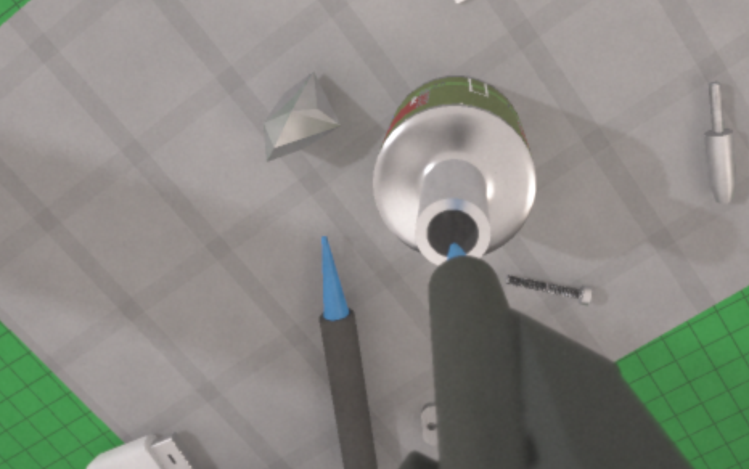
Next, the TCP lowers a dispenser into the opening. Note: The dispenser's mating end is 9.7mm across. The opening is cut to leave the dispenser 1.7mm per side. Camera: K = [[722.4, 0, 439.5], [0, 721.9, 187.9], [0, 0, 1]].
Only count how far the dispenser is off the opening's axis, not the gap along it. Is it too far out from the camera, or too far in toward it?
Too far in toward the camera, 0.8 mm.

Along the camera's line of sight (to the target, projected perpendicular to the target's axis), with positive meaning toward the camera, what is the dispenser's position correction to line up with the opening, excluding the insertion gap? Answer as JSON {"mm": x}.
{"mm": -0.8}

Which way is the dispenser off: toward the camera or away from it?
Toward the camera, 0.8 mm.

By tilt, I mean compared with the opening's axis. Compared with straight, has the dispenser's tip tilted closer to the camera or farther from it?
Farther from the camera.

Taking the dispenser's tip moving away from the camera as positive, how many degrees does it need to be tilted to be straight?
-10°

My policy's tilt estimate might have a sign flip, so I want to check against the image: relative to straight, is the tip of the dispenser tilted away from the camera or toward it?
The tip is tilted away from the camera.

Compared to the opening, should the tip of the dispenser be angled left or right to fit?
Right.

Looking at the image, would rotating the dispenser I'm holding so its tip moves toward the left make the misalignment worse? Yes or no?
Yes
